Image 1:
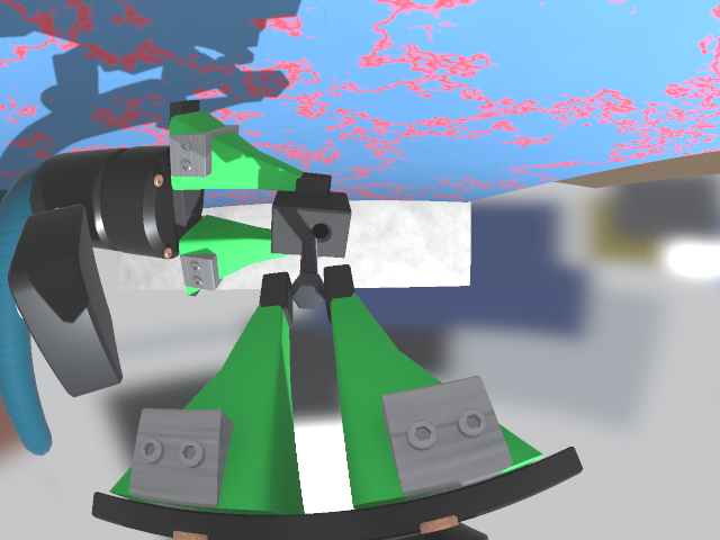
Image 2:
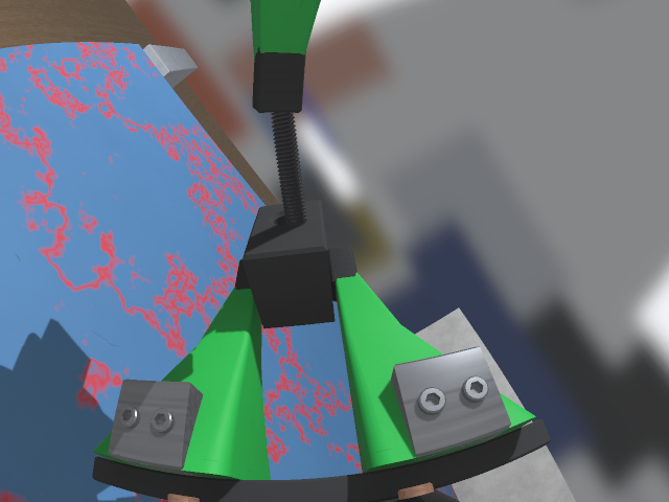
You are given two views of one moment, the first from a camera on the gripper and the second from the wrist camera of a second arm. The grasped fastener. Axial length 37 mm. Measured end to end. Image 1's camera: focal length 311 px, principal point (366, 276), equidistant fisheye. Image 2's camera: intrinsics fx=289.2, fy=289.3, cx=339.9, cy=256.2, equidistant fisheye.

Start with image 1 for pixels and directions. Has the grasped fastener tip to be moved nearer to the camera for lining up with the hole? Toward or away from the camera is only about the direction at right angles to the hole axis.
Yes
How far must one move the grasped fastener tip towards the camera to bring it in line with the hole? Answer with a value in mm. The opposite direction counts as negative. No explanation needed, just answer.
3.3
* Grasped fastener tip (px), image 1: (309, 240)
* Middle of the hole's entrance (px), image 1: (320, 232)
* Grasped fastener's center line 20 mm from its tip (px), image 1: (309, 267)
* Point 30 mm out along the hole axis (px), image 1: (322, 274)
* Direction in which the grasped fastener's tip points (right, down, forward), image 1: [-0.15, -0.55, 0.82]
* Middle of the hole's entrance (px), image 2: (284, 216)
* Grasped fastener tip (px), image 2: (296, 221)
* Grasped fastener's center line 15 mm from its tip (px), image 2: (289, 168)
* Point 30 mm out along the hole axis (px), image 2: (268, 111)
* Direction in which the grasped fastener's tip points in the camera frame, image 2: [0.06, 0.83, 0.55]
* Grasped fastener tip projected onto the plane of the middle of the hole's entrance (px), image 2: (296, 221)
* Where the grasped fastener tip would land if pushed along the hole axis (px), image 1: (309, 240)
